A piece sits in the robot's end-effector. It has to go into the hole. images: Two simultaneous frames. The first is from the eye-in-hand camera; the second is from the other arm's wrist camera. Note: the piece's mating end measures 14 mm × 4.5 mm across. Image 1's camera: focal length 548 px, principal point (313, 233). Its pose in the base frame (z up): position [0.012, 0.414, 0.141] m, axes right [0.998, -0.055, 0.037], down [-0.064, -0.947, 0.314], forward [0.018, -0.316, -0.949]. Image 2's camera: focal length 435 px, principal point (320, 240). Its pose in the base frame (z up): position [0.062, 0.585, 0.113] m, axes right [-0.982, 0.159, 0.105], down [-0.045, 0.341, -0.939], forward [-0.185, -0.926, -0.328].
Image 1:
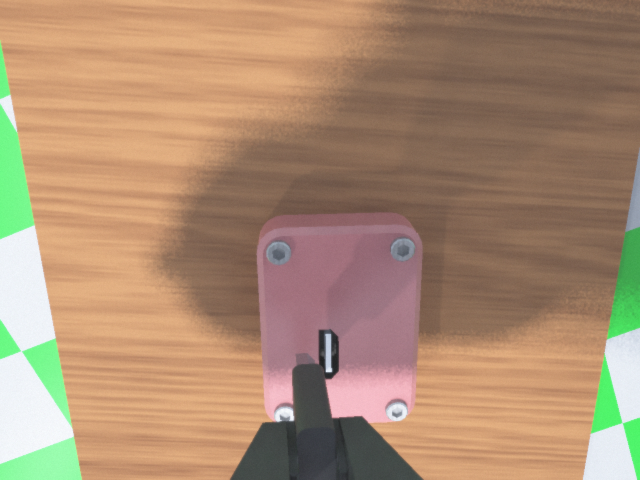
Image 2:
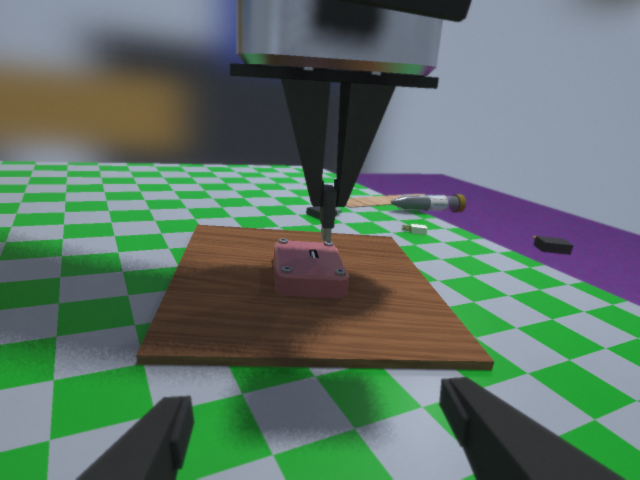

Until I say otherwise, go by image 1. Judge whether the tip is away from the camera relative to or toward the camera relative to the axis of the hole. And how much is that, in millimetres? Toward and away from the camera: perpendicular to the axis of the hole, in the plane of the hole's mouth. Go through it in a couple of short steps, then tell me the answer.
Image 1: tip at (305, 378), hole at (328, 354)
Image 2: tip at (325, 238), hole at (313, 253)
Let g be the gap along the axis, d the offset away from image 1's camera, and s the offset to the right in image 1
s ≈ -6.2 mm
In image 1 it looks 4.8 mm out along the axis: 0.51 g + 0.86 d + 0.04 s = 4.8
In image 2 it looks 10.2 mm out along the axis: 0.93 g + 0.35 d - 0.07 s = 10.2
Solving: g = 10.7 mm, d = -0.5 mm
So: Toward, 0.5 mm
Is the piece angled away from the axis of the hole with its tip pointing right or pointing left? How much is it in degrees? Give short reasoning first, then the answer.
Tip at (305, 378)
30 mm back along its center line: (316, 468)
If it were straight, that would be at (309, 468)
The difference has a component of 7.5 px right
At about 5.35 px/mm, that's 7.5 / 5.35 = 1.4 mm
Its rear end leans asin(1.4 / 30) = 3° that way, so its tip points left
So: Left, 3 deg
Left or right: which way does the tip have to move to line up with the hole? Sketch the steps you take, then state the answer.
Tip at (305, 378), hole at (328, 354)
Gap along the axis ≈ 10.6 mm
Pushed straight in, it lands at (304, 354)
Its miss has a component of 24.0 px left
Scale that way ≈ 3.88 px/mm
Offset = 24.0 / 3.88 = 6.2 mm
So: Right
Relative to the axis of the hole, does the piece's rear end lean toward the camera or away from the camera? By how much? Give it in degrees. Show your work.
Tip at (305, 378)
30 mm back along its center line: (316, 468)
If it were straight, that would be at (309, 468)
The difference has a component of 0.8 px away from the camera
At about 4.35 px/mm, that's 0.8 / 4.35 = 0.2 mm
Its rear end leans asin(0.2 / 30) = 0° that way
So: 0 deg
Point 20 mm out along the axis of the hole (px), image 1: (334, 401)
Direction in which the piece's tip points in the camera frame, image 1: [-0.08, -0.32, 0.95]
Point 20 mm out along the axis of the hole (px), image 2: (317, 222)
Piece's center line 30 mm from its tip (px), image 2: (328, 189)
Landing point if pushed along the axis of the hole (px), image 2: (323, 254)
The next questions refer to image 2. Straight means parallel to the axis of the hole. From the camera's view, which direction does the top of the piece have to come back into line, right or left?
Right
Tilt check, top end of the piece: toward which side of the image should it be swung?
Right
